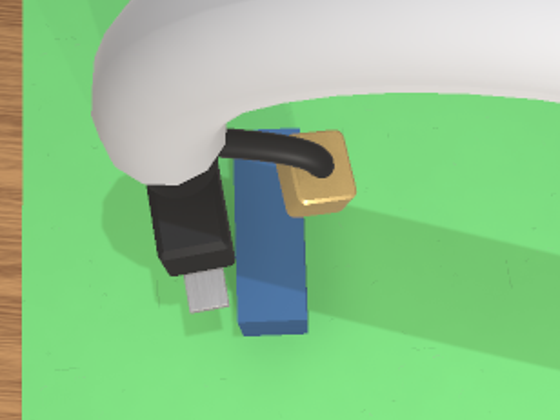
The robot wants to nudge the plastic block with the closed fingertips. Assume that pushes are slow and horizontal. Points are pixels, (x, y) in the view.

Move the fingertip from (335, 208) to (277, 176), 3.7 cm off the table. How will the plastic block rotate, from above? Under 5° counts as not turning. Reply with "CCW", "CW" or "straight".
CCW
